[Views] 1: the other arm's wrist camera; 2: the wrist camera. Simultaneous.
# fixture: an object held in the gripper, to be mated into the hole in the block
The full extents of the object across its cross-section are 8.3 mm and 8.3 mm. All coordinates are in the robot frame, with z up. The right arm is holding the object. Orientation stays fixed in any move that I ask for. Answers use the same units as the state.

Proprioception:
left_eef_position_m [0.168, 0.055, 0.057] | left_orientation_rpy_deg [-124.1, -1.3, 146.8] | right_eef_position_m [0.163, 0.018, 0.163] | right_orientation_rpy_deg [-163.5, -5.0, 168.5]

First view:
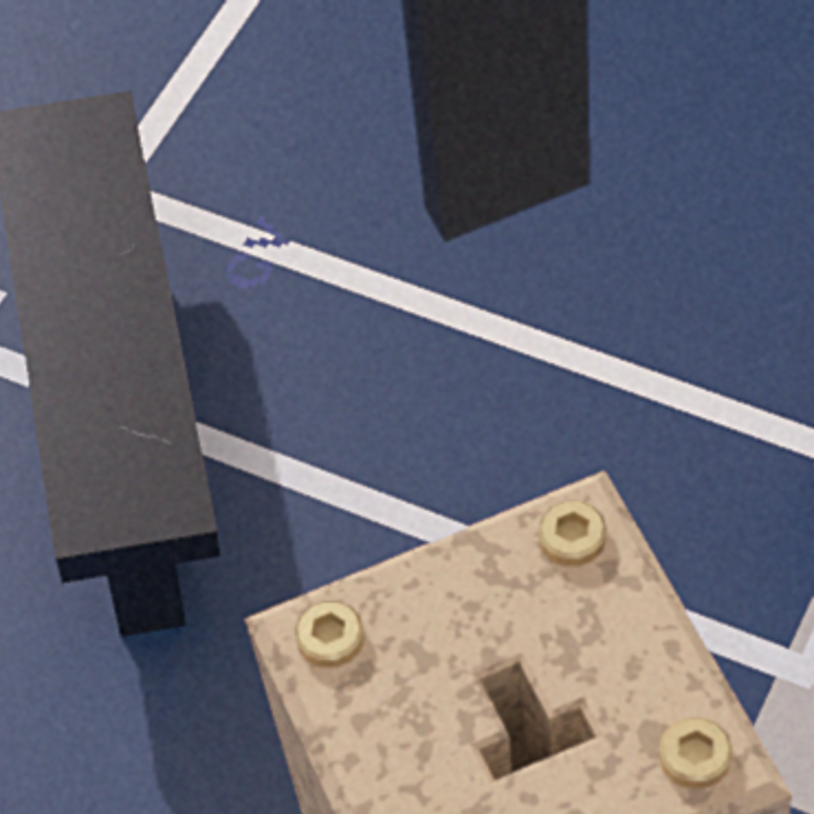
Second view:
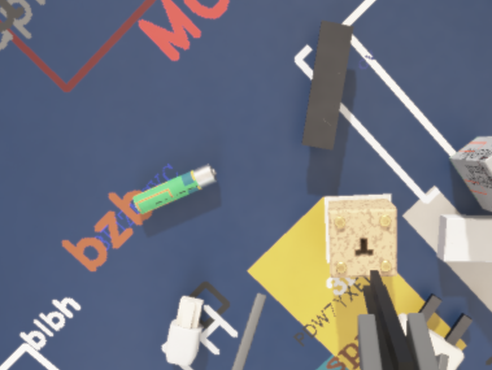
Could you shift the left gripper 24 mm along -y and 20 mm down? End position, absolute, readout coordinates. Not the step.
[0.168, 0.031, 0.037]
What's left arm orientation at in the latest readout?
[-124.1, -1.3, 146.8]
